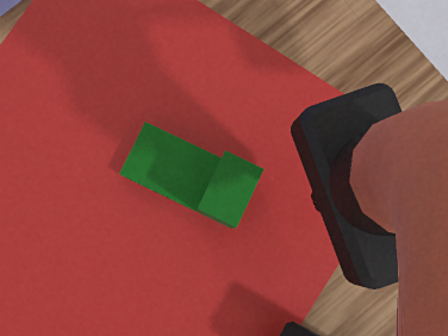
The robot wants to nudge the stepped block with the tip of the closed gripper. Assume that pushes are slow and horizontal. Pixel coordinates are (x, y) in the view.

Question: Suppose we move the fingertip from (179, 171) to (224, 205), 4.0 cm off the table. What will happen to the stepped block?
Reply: It slides, and turns counterclockwise by about 20° (seen from above).
